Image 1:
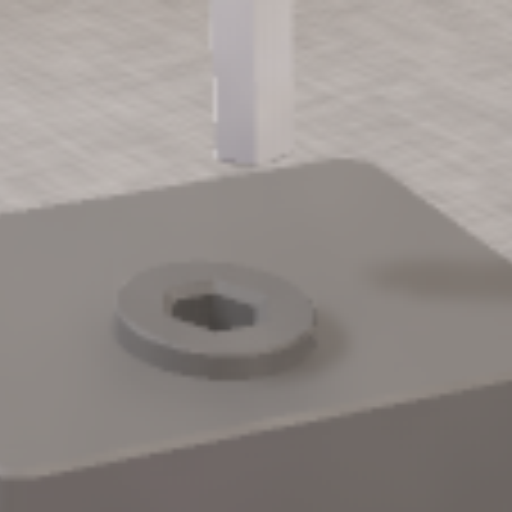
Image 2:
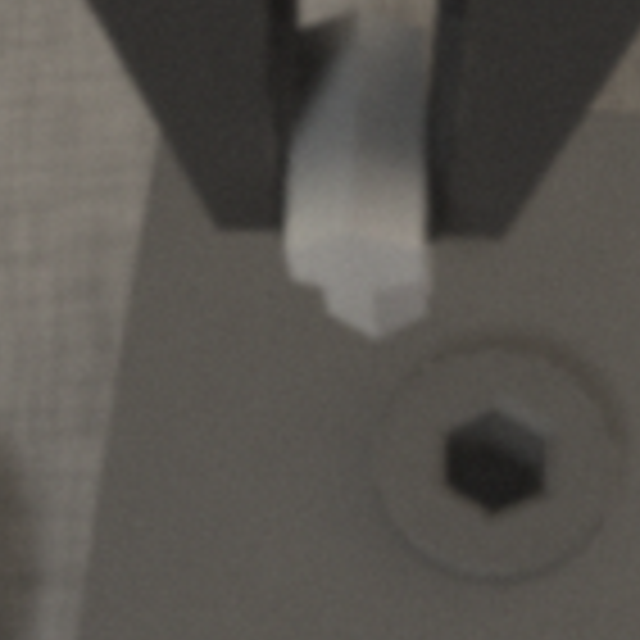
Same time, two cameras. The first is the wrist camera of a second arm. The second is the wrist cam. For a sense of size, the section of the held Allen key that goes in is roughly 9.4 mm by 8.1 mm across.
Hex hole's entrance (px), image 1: [216, 304]
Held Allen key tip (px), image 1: [254, 151]
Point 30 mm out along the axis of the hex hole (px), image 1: [254, 14]
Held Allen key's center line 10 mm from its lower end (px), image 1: [252, 57]
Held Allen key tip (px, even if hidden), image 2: [379, 289]
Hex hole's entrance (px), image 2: [496, 455]
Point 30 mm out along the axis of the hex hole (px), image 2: [541, 282]
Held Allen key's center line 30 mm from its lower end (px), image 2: [361, 115]
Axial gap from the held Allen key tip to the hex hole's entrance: 11 mm
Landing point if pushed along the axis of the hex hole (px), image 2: [375, 348]
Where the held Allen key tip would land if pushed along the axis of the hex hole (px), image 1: [240, 247]

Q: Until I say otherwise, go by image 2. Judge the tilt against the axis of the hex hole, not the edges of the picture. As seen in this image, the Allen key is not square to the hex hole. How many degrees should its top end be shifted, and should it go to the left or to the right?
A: 3 degrees, to the right

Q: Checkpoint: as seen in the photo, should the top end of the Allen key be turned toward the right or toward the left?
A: right

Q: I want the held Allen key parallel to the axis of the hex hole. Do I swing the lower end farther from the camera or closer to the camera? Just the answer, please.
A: Closer

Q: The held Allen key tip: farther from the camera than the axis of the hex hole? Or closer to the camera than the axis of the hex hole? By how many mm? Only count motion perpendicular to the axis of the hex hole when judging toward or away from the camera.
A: Farther, 9 mm
